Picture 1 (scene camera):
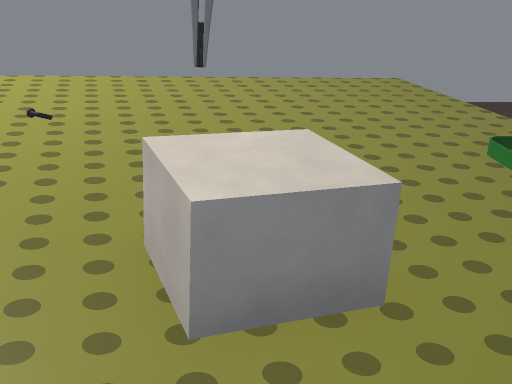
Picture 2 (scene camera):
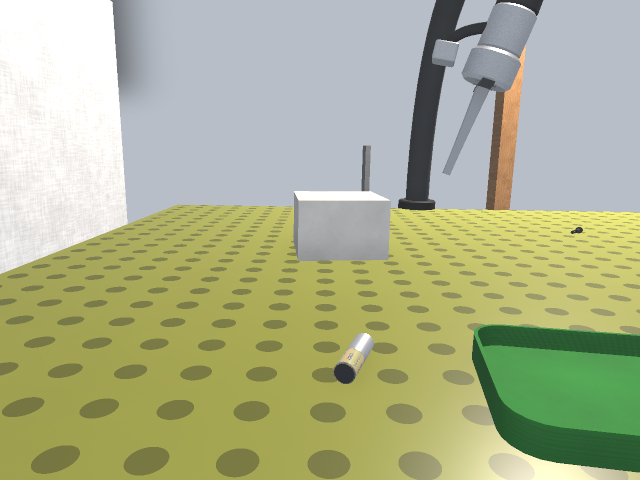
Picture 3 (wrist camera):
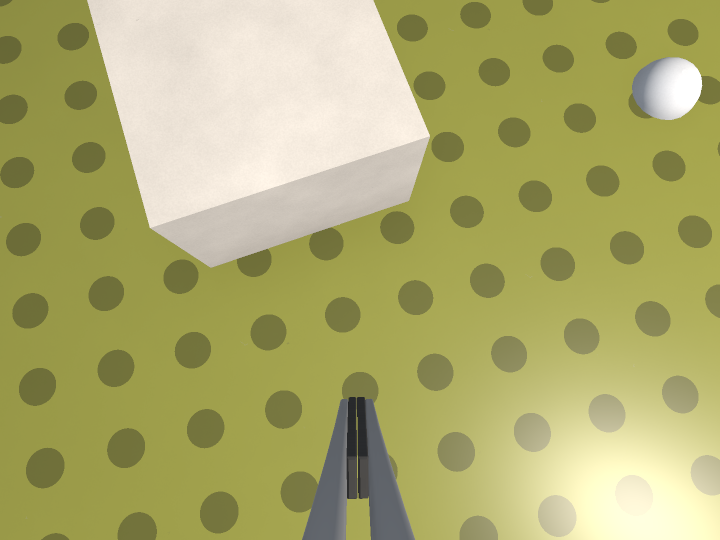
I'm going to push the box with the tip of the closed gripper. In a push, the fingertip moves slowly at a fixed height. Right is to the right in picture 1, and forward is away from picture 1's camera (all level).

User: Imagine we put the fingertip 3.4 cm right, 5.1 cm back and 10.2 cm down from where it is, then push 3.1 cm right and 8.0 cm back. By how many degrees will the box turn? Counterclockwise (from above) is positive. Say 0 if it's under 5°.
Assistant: -18
